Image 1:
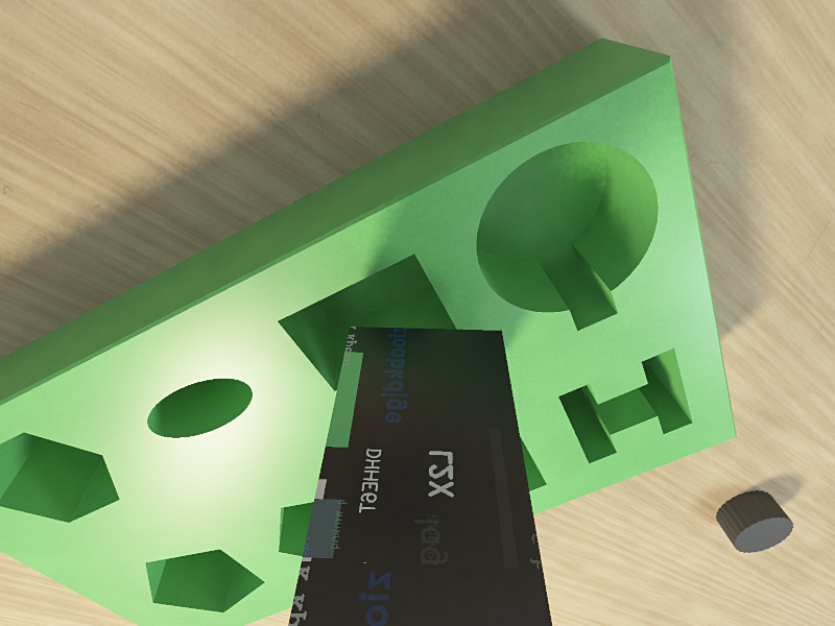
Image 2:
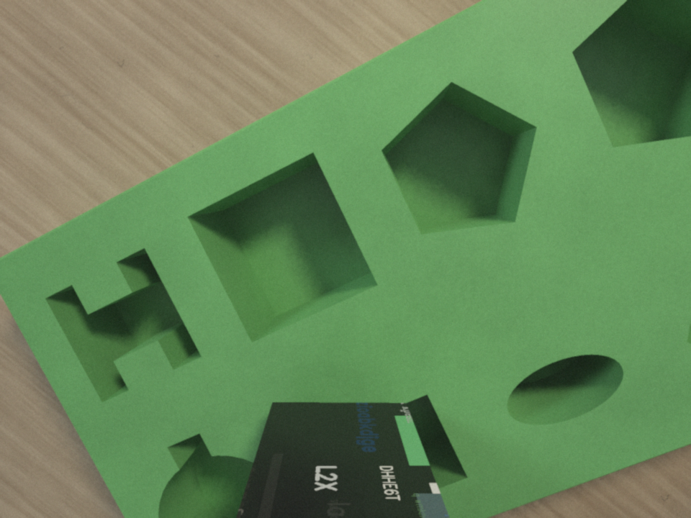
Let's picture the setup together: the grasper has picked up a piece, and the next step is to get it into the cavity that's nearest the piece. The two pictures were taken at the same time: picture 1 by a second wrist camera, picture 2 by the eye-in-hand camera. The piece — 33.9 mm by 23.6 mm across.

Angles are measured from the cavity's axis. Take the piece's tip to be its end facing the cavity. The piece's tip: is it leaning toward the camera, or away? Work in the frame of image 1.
toward
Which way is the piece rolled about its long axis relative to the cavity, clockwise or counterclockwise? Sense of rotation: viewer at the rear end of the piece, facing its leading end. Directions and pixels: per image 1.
clockwise
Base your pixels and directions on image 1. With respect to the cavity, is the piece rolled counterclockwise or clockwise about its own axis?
clockwise
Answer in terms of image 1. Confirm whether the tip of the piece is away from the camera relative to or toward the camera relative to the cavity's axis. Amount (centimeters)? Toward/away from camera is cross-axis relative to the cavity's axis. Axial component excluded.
0.80 cm away
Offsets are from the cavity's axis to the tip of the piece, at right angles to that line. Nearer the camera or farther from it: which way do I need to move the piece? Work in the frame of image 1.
Nearer the camera.
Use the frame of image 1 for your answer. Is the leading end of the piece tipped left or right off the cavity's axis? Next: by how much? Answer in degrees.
8° right
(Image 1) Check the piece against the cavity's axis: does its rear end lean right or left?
left
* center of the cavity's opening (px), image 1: (371, 328)
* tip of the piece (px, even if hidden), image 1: (424, 365)
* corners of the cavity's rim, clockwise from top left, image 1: (277, 321), (414, 253), (459, 334), (334, 391)
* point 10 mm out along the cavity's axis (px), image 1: (372, 353)
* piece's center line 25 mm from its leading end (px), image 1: (423, 451)
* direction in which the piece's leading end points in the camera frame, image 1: [0.02, -0.60, 0.80]
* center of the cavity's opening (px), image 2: (386, 460)
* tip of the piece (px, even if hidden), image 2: (338, 446)
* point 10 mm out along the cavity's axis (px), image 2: (385, 481)
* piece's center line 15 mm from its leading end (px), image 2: (339, 475)
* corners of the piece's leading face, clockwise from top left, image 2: (275, 403), (403, 404), (400, 487), (275, 487)
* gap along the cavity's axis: 0.68 cm
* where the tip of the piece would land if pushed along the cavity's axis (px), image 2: (341, 433)
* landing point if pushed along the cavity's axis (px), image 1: (421, 348)
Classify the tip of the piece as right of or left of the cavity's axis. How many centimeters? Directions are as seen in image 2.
1.29 cm left
